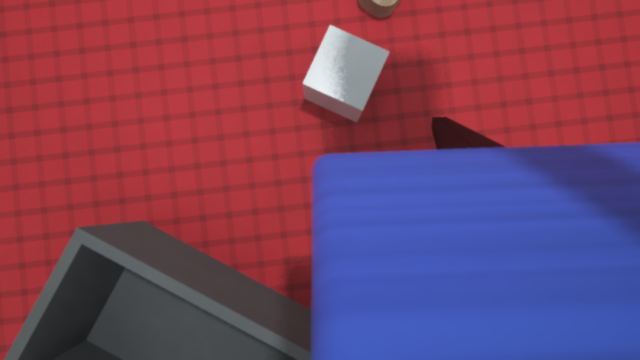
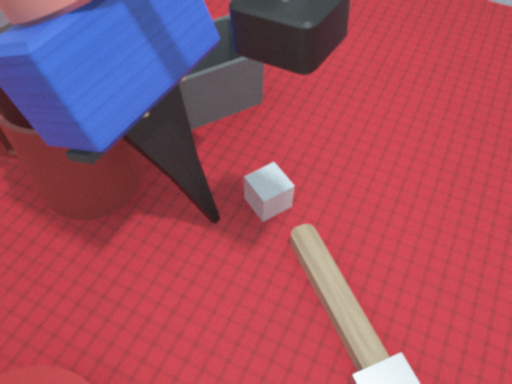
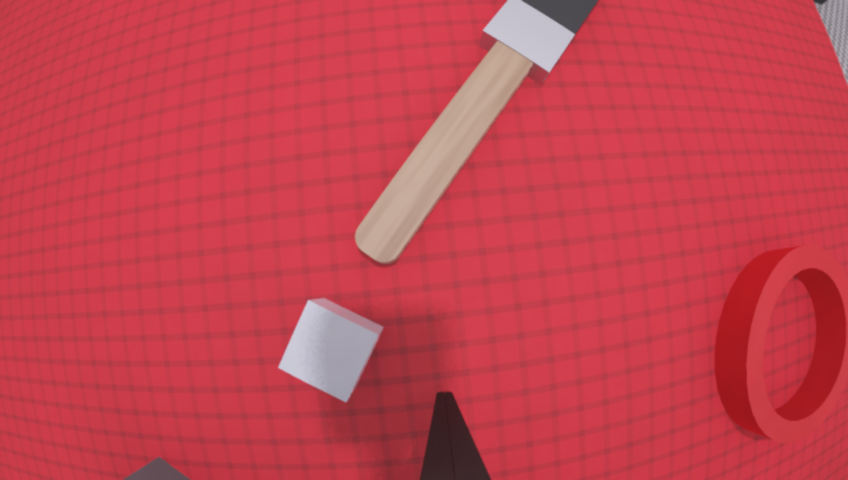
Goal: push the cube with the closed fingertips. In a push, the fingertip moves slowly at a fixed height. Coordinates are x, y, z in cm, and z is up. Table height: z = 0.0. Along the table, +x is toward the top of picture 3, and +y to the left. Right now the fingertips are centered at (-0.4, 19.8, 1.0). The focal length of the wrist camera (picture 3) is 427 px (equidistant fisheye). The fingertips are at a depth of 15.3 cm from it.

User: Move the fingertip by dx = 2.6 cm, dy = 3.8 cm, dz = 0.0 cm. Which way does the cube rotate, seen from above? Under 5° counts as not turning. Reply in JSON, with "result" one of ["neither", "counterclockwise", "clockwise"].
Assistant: {"result": "counterclockwise"}

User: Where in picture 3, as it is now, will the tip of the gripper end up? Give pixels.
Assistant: (341, 326)

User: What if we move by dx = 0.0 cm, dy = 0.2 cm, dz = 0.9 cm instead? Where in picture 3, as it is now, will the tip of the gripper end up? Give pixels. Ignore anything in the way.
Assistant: (441, 401)

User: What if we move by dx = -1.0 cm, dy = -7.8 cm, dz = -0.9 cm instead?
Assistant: (621, 401)
